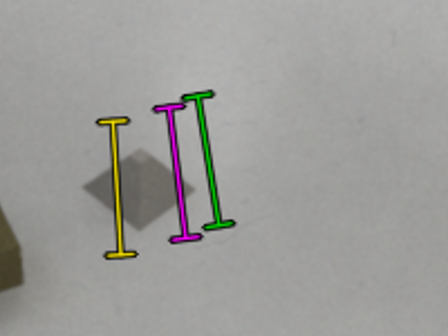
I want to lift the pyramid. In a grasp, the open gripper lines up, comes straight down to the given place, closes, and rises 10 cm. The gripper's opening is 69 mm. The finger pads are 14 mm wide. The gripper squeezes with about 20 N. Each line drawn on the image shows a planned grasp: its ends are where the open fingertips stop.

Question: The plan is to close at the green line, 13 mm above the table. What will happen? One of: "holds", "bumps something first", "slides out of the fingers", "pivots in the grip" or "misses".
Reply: misses
